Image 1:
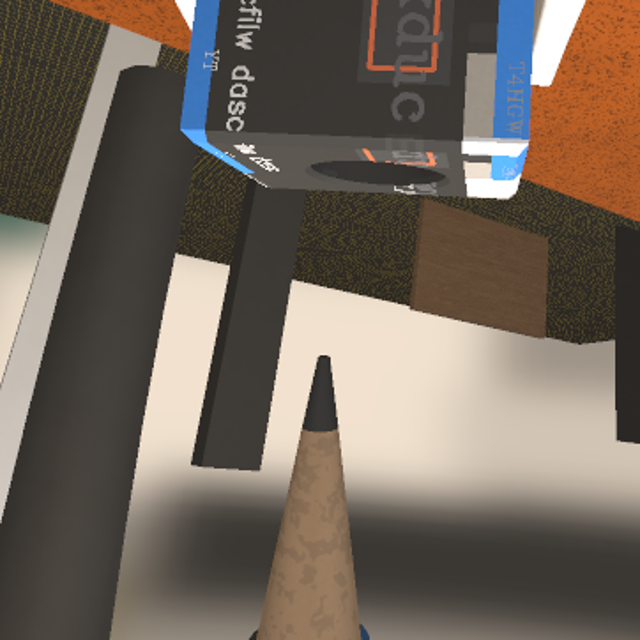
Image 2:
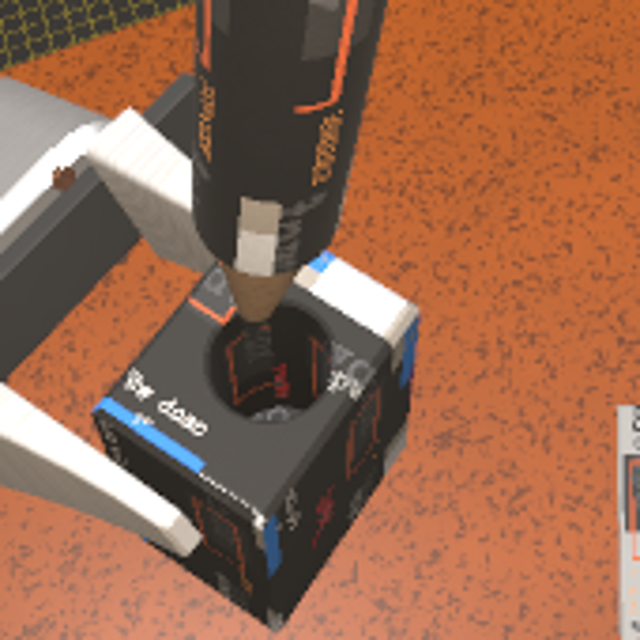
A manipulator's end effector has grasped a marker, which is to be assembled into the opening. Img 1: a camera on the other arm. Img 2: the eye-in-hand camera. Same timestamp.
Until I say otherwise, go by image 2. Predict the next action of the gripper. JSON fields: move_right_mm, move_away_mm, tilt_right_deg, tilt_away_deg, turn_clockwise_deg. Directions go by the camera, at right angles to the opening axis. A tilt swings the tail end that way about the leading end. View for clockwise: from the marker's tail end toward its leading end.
{"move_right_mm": 2.2, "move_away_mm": 6.4, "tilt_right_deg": -5, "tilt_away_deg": 4, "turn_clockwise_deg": 0}
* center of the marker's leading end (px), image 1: [324, 356]
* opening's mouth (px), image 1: [378, 177]
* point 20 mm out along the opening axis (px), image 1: [367, 318]
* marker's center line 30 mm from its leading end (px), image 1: [312, 574]
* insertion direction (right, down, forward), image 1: [0.06, -0.99, 0.16]
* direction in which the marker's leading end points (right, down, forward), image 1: [0.04, -1.00, 0.05]
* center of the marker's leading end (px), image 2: [252, 330]
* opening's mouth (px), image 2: [271, 359]
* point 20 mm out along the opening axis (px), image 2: [265, 303]
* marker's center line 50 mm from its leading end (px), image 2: [272, 163]
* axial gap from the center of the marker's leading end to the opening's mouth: 25.6 mm
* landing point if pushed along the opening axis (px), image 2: [260, 400]
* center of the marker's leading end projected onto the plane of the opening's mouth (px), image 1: [338, 178]
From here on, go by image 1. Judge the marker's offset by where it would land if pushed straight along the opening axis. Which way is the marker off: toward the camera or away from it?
Away from the camera, 3.8 mm.
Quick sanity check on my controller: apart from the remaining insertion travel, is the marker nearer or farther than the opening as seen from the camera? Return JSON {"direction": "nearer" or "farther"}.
{"direction": "farther"}
